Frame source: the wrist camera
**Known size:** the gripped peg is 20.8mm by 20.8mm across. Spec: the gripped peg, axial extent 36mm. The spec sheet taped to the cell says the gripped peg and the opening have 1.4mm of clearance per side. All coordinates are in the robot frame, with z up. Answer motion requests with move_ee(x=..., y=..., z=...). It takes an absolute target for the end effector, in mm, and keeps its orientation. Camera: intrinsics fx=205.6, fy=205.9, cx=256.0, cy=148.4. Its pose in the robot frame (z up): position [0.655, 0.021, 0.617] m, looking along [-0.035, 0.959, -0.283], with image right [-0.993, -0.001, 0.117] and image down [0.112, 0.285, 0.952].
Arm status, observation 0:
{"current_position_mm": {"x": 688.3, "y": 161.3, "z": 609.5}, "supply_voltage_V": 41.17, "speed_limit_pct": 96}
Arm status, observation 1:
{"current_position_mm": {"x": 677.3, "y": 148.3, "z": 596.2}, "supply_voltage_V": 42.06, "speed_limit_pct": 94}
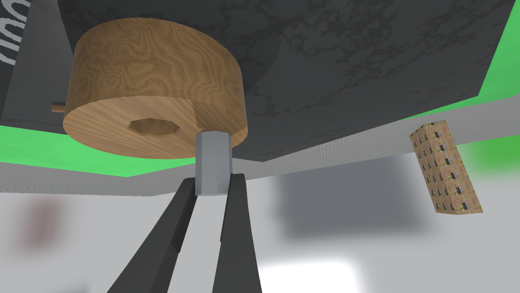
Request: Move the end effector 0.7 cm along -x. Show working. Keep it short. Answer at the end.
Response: Now at {"x": 677.3, "y": 148.3, "z": 596.2}
Move by {"x": -7.0, "y": 0.0, "z": 0.0}
x: 677.3 - 7.0 = 670.3
y: 148.3 + 0.0 = 148.3
z: 596.2 + 0.0 = 596.2
Answer: move_ee(x=670.3, y=148.3, z=596.2)

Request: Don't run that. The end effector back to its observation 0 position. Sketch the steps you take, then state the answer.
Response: Now at {"x": 677.3, "y": 148.3, "z": 596.2}
Move by {"x": 11.0, "y": 13.0, "z": 13.3}
x: 677.3 + 11.0 = 688.3
y: 148.3 + 13.0 = 161.3
z: 596.2 + 13.3 = 609.5
Answer: move_ee(x=688.3, y=161.3, z=609.5)
